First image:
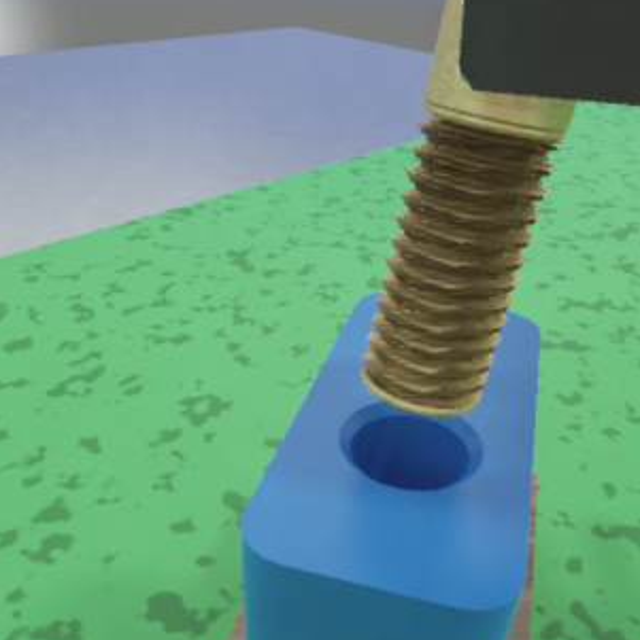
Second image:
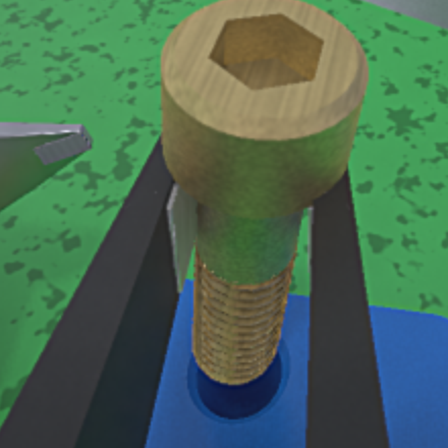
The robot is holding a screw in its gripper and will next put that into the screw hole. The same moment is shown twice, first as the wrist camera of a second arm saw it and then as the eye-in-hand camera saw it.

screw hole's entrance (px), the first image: (410, 441)
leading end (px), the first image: (418, 388)
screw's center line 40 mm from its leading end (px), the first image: (491, 128)
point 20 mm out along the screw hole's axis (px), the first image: (425, 340)
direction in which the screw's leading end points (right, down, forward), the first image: [-0.18, 0.86, 0.47]
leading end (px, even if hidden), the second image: (236, 339)
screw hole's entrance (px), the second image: (239, 367)
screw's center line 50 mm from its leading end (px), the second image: (250, 208)
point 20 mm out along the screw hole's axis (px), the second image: (233, 314)
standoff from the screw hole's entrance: 10.9 mm
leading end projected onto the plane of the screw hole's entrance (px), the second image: (239, 367)
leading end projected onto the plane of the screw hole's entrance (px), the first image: (410, 441)
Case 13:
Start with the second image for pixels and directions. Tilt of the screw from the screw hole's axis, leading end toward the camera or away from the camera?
away
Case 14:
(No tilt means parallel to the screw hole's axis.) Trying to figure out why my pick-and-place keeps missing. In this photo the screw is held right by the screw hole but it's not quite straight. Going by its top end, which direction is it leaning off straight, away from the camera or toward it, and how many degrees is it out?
Toward the camera, 9°
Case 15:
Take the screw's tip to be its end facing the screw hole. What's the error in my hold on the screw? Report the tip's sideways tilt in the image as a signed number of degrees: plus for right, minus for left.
-6°
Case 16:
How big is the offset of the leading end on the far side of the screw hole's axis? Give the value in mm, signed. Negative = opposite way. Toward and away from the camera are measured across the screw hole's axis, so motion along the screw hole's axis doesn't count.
0.0
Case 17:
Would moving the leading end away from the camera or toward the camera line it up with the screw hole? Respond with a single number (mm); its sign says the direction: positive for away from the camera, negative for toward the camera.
0.0
